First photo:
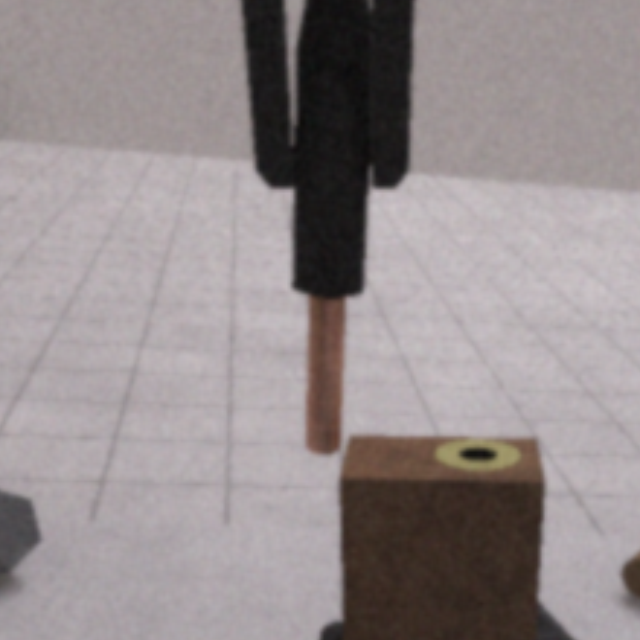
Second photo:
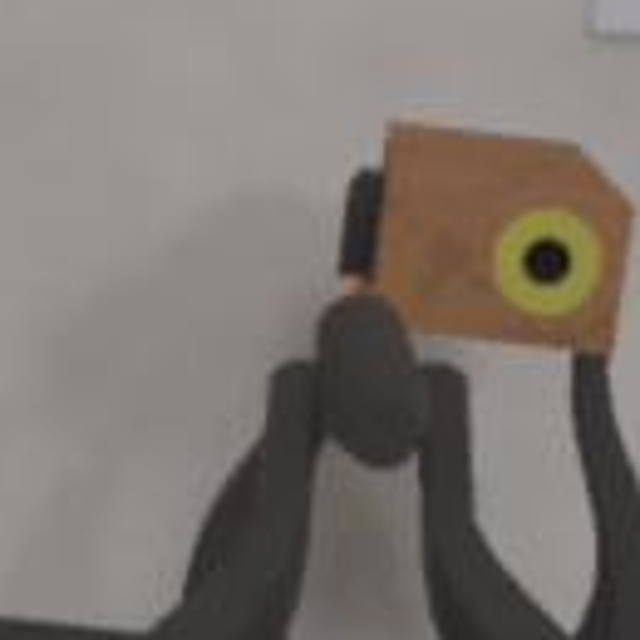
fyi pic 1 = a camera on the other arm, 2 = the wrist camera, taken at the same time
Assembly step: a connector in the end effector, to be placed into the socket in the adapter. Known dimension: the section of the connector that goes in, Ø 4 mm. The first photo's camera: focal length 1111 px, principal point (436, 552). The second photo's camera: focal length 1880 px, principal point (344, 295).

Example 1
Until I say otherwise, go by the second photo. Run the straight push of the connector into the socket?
No. Tilt the connector's back end 3 degrees left, pivoting on its tip. Move the connector 17.9 mm right and 2.8 mm up in the image. Then guide it straight in.

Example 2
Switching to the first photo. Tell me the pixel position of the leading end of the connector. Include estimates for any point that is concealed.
(322, 451)

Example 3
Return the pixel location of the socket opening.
(477, 454)

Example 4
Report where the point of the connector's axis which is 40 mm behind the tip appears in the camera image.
(335, 58)

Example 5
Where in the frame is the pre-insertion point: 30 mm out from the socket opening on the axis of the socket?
(486, 183)

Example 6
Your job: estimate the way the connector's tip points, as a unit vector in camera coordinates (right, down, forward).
[-0.07, 0.90, 0.43]

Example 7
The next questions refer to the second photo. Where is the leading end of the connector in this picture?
(351, 295)

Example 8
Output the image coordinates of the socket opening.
(547, 261)

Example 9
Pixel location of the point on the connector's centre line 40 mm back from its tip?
(376, 405)

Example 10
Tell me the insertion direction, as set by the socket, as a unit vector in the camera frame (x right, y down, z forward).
[0.02, -0.19, 0.98]

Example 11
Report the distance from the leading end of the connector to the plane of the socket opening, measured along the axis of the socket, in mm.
1.9 mm

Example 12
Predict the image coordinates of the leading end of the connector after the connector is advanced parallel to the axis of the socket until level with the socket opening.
(351, 291)

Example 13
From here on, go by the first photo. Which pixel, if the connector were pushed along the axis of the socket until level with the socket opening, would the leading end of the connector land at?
(323, 467)
